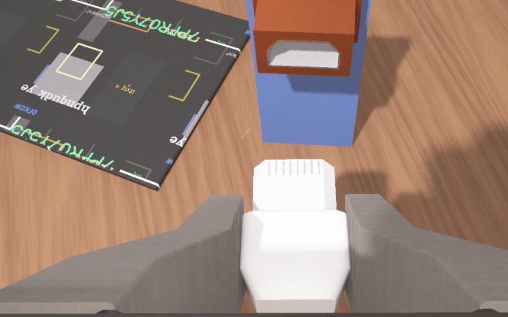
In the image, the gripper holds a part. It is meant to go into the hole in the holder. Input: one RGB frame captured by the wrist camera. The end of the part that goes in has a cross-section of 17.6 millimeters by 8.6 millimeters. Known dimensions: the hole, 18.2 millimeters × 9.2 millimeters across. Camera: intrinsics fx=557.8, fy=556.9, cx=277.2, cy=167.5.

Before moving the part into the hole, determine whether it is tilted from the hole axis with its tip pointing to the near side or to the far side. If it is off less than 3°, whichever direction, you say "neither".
neither
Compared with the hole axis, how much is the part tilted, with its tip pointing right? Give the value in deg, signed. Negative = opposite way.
-4.8
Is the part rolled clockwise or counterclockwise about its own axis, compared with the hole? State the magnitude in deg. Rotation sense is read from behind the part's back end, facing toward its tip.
Clockwise, 0.7°
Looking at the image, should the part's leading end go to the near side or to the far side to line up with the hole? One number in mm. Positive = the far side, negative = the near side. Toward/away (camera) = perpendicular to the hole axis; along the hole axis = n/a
5
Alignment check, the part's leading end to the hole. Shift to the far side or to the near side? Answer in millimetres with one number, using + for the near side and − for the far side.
-5
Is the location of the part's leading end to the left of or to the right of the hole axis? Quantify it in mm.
0 mm
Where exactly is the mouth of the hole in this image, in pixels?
[303, 54]
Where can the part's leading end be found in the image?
[294, 168]
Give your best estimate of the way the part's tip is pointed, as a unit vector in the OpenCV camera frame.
[0.01, -0.86, 0.51]
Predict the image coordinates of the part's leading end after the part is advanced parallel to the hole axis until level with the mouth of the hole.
[305, 41]
